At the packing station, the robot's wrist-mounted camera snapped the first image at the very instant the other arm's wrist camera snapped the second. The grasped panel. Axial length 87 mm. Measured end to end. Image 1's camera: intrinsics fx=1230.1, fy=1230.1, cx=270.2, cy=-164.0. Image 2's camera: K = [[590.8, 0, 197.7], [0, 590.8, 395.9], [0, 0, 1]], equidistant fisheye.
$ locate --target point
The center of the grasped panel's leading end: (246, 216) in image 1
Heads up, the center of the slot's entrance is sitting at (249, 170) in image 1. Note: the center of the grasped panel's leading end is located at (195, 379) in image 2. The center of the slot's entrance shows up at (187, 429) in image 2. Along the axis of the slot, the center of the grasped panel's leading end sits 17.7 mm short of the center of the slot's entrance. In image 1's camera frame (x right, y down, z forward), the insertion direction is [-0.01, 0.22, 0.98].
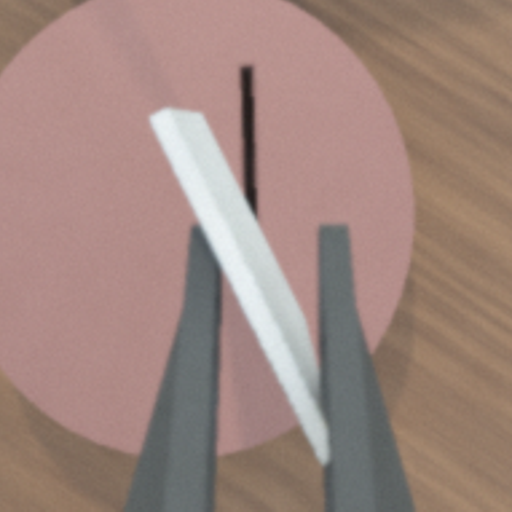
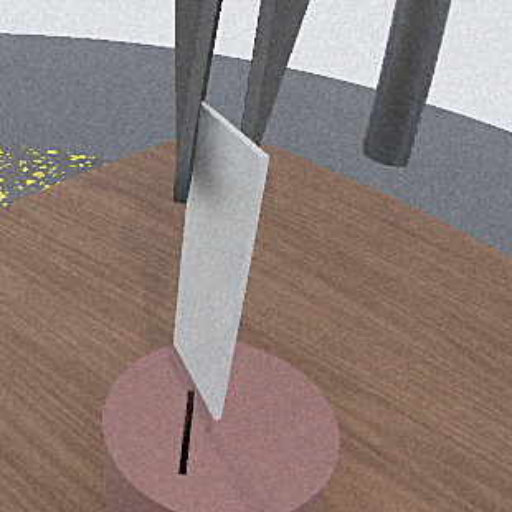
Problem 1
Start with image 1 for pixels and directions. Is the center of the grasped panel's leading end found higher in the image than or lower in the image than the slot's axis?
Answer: Lower
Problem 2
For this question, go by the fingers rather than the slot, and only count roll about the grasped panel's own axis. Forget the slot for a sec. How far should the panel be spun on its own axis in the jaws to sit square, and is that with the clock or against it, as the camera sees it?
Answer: 28 degrees with the clock
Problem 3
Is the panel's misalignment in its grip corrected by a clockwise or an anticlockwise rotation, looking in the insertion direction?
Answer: Clockwise
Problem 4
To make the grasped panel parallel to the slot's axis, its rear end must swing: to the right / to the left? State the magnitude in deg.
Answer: 0 deg
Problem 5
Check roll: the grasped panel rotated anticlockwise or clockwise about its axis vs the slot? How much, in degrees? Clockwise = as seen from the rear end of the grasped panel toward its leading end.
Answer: 26 deg anticlockwise
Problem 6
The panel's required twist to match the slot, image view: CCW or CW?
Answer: CW
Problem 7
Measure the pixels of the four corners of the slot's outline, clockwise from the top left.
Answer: (239, 66), (253, 65), (259, 278), (245, 278)
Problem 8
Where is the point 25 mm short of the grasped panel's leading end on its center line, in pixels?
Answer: (245, 229)
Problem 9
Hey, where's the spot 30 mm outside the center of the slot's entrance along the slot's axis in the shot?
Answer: (247, 178)
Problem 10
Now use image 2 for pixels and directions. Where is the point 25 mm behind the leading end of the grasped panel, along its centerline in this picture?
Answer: (203, 320)
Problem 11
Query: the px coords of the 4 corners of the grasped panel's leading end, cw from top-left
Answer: (173, 343), (178, 342), (220, 419), (214, 421)
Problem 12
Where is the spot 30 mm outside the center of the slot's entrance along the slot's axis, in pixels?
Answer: (196, 366)
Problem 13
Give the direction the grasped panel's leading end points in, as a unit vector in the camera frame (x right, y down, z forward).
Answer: [-0.10, 0.69, 0.72]
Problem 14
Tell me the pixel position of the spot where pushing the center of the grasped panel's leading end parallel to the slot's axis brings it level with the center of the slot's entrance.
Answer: (190, 415)
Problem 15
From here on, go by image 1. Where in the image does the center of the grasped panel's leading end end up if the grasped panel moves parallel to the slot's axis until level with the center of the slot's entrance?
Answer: (247, 208)
